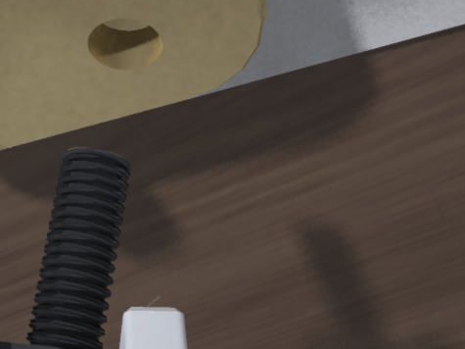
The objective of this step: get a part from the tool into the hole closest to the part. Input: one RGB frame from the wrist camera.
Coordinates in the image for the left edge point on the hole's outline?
(87, 42)
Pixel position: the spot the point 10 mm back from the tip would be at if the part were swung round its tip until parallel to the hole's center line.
(91, 239)
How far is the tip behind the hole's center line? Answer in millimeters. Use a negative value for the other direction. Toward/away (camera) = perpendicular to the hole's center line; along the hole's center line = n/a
3
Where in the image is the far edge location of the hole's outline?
(123, 69)
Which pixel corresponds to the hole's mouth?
(124, 44)
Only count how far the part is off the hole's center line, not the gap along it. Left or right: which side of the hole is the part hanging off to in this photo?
left
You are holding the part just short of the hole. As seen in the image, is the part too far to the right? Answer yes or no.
No
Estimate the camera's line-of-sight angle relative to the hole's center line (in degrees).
46.5°
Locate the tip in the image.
(97, 159)
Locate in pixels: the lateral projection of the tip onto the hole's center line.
(120, 147)
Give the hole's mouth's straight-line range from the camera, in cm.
11.2 cm
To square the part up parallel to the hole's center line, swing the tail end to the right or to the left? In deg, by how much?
Right, 6.4°
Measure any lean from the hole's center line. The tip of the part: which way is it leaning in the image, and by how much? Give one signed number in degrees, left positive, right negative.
-6.4°
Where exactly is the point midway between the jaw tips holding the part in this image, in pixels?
(55, 327)
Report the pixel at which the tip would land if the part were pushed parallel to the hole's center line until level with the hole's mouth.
(103, 57)
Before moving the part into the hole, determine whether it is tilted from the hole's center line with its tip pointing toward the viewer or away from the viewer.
Toward
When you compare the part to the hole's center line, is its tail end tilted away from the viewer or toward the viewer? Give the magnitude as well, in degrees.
Away, 16.1°
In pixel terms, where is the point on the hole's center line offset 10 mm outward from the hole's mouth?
(122, 108)
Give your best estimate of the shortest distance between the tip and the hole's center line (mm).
4 mm
